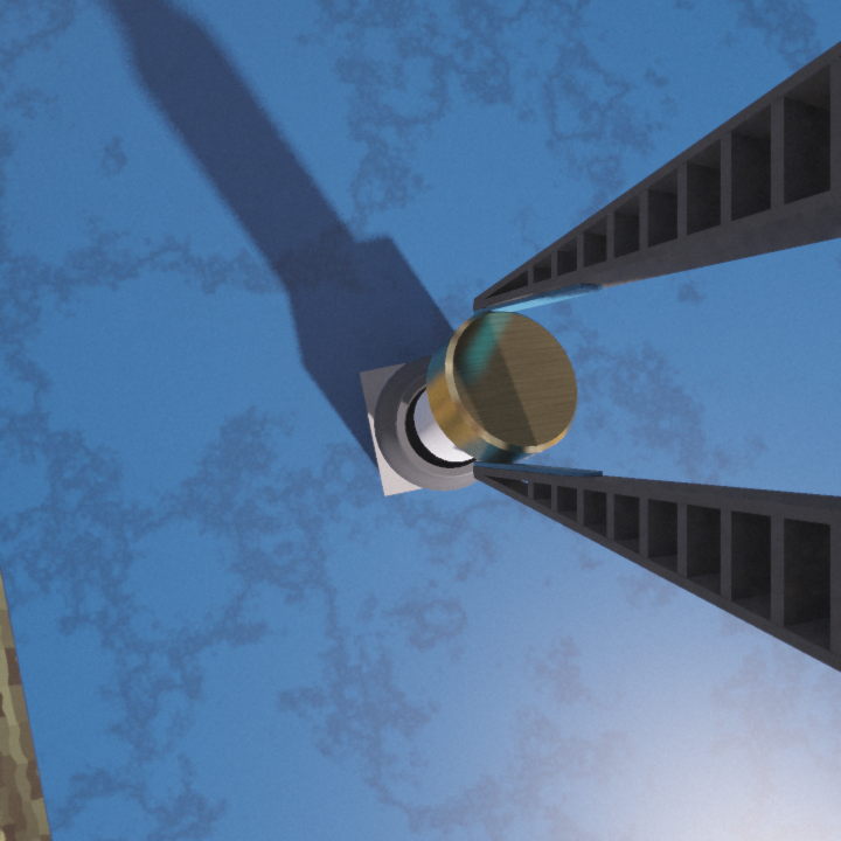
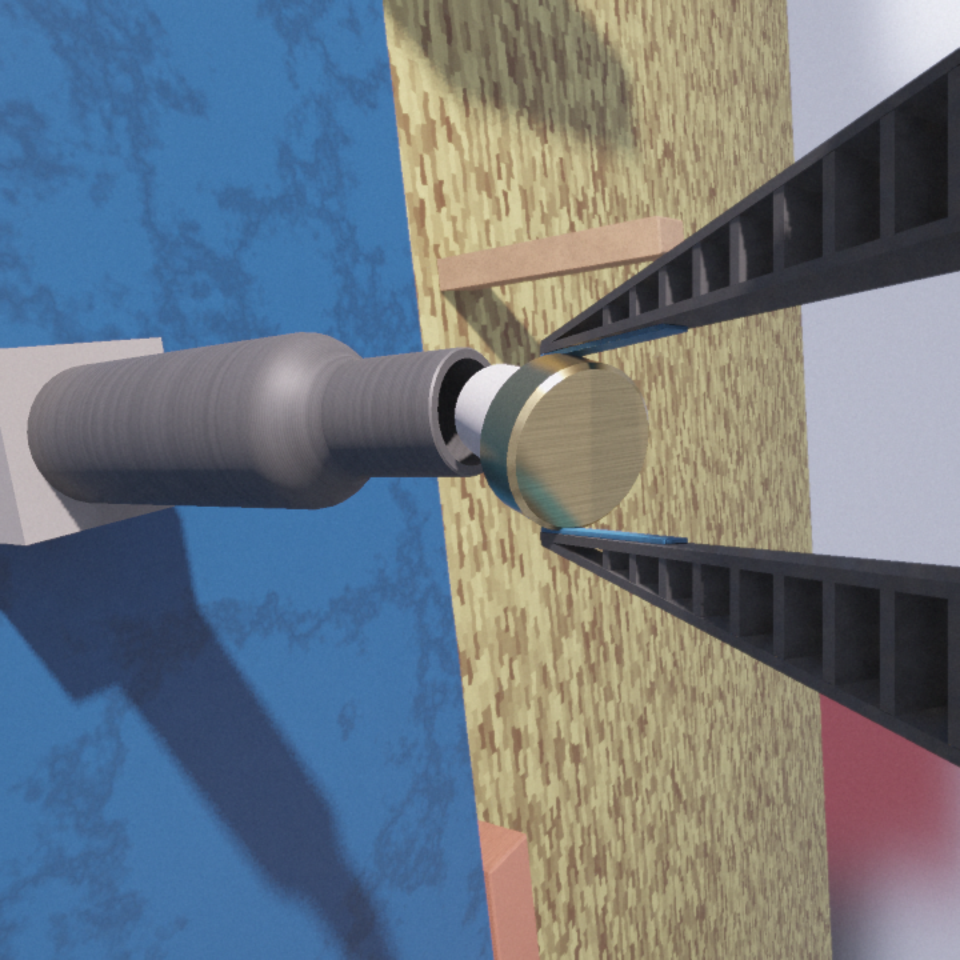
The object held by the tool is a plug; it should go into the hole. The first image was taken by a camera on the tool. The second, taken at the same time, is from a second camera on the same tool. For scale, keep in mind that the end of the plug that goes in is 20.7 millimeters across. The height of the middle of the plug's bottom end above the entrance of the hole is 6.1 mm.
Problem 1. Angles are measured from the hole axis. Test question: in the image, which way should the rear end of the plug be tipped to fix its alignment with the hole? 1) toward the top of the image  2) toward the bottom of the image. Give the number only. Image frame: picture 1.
2
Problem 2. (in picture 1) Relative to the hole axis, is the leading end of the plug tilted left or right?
left
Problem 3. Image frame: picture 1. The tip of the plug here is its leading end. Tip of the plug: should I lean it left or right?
Right.
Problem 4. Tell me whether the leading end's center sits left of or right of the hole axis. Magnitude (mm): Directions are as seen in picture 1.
0.0 mm
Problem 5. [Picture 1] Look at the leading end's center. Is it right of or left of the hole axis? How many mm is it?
0.0 mm
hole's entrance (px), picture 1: [450, 422]
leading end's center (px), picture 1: [451, 421]
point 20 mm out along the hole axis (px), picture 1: [455, 422]
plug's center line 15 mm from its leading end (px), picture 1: [483, 400]
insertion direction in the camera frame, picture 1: [-0.01, 0.00, 1.00]
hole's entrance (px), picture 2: [470, 412]
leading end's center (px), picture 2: [496, 411]
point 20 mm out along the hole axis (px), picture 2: [559, 407]
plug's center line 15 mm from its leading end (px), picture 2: [539, 430]
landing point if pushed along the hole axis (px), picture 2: [470, 412]
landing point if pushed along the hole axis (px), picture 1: [450, 421]
